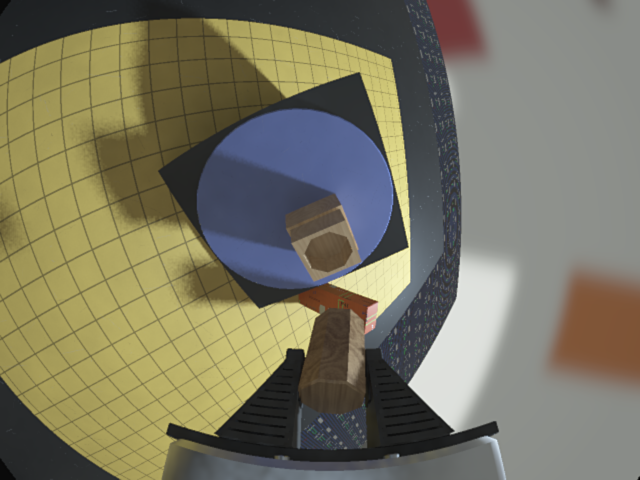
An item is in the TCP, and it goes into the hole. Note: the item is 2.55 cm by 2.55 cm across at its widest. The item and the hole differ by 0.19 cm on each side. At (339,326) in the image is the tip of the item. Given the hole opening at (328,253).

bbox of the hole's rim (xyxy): [304, 232, 351, 271]
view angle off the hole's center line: 37°
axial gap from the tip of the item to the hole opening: 46 mm
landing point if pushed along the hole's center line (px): (324,272)
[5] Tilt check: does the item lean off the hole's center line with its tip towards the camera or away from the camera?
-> away
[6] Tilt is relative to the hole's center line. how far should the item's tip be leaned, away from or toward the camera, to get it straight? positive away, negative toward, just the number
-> -16°
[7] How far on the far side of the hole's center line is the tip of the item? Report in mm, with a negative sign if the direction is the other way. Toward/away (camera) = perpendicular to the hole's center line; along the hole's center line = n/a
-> 15
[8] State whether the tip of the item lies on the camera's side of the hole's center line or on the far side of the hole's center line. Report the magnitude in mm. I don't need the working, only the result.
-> far side, 15 mm
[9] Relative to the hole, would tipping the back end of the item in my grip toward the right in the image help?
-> Yes
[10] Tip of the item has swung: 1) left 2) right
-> 2
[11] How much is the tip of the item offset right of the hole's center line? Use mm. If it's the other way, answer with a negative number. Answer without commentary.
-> -6
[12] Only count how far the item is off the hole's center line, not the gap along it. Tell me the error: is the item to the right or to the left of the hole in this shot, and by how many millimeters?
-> To the left, 6 millimeters
